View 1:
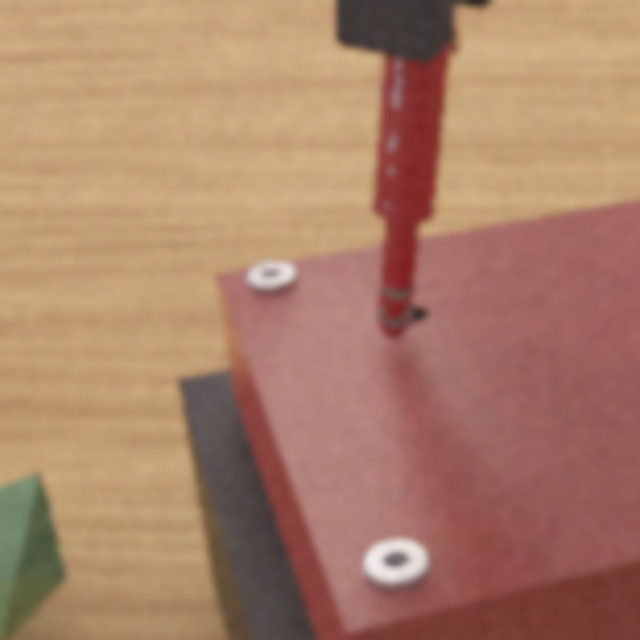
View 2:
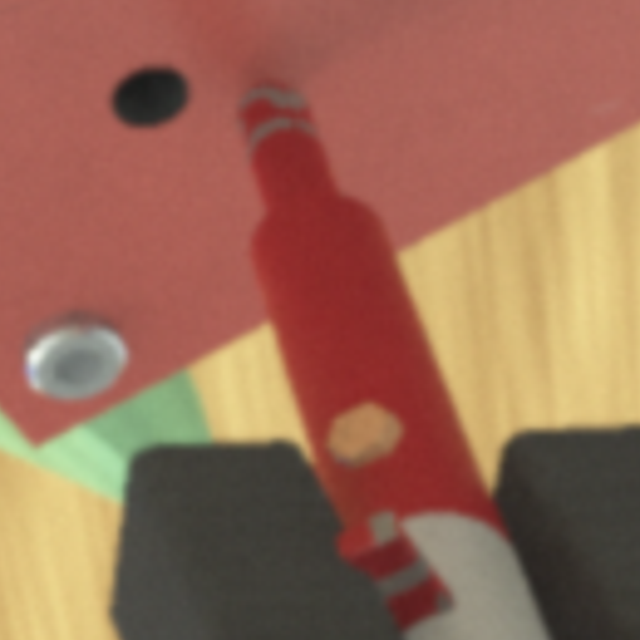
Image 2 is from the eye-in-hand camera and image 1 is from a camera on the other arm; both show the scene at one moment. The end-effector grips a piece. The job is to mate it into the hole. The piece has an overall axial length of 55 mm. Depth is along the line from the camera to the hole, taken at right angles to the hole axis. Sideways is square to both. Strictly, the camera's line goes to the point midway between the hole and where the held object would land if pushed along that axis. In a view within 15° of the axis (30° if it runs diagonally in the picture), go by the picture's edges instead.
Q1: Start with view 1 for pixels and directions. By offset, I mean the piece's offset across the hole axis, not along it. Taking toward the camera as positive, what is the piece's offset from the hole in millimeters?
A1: 5.4 mm
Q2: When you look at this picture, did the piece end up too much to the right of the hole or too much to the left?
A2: left
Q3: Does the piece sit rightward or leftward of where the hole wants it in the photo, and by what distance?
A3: Leftward, 2.0 mm
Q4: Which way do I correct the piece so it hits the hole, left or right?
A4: right
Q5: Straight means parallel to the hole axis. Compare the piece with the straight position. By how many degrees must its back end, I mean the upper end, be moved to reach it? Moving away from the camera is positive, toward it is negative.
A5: -5°
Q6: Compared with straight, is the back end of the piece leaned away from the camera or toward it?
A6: Away from the camera
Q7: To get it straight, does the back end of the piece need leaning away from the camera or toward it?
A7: Toward the camera
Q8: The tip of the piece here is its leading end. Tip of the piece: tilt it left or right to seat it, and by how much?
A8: Right by 9°
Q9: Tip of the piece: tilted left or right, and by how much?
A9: Left by 9°
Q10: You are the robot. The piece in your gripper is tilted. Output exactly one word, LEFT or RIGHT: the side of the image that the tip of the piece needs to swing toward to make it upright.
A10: RIGHT
